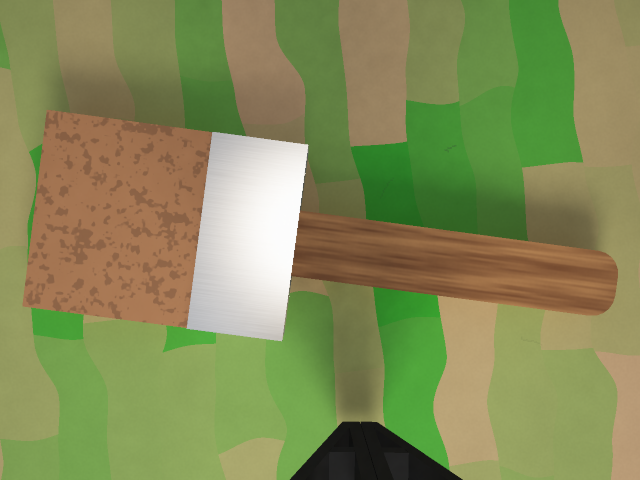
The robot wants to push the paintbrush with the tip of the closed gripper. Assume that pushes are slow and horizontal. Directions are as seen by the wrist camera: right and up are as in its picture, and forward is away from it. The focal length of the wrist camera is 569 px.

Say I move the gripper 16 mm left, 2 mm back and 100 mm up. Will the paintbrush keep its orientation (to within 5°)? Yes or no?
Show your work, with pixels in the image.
The push goes from [359, 434] to [304, 81].
In the image, it goes mostly up.
The center of mass is at [269, 239].
The push's line passes right of the center of mass.
Pushing up, right of the center of mass, turns it counterclockwise.
Answer: No
